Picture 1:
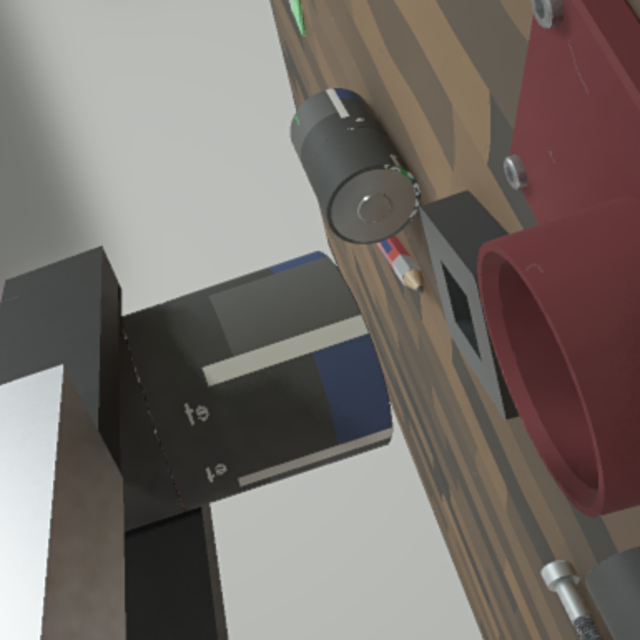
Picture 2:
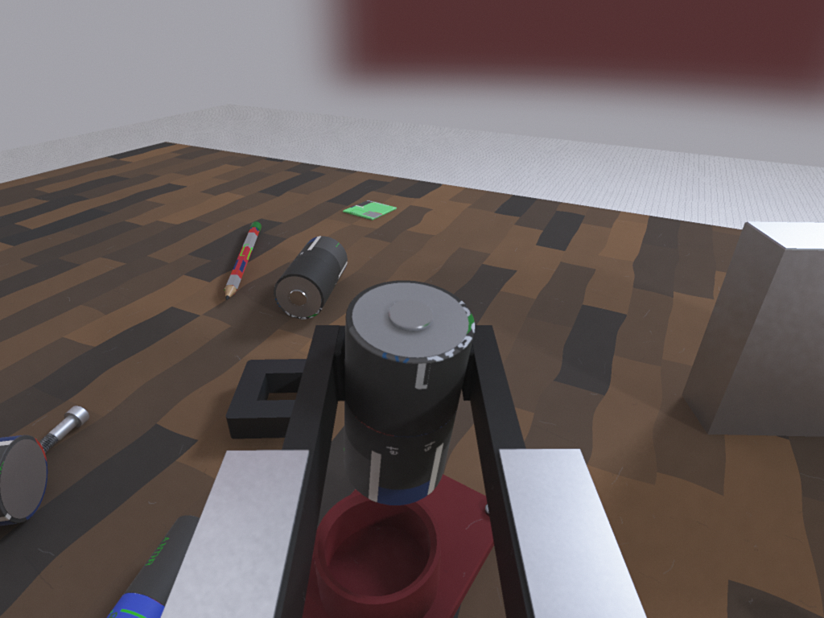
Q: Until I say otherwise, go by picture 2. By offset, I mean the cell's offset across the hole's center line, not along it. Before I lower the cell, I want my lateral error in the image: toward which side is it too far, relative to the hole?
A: The right.

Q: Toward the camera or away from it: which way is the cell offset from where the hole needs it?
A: Away

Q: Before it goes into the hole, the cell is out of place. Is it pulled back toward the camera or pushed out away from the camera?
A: Pushed out

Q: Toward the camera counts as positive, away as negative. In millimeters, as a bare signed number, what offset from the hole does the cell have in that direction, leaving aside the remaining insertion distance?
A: -13.1

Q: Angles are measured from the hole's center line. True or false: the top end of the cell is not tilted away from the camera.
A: True

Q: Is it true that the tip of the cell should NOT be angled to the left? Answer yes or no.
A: yes

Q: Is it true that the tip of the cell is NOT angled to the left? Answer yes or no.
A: no
